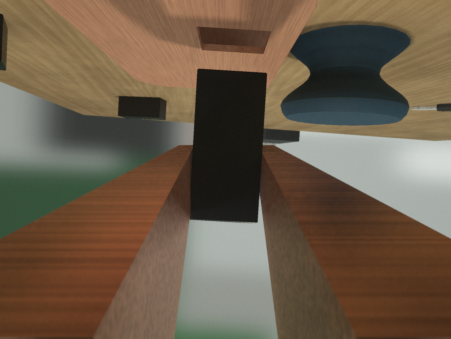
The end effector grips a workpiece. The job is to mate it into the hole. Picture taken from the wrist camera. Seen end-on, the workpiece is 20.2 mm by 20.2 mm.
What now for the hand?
It's lined up and straight, so push it straight in.
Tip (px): (231, 78)
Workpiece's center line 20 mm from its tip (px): (227, 141)
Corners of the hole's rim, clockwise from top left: (196, 26), (271, 31), (263, 54), (201, 50)
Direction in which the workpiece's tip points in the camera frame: [0.06, -1.00, -0.03]
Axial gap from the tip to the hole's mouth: 11 mm
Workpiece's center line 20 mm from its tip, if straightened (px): (227, 141)
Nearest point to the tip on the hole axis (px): (230, 78)
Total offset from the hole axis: 0 mm
